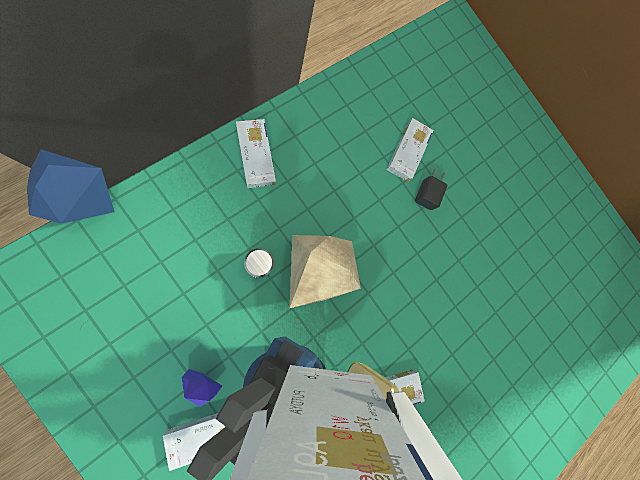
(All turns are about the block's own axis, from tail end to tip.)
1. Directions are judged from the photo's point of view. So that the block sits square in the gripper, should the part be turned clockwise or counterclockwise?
Counterclockwise

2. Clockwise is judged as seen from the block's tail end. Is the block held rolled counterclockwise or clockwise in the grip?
Clockwise

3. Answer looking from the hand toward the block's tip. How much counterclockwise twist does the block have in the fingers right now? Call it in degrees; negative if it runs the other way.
-13.9
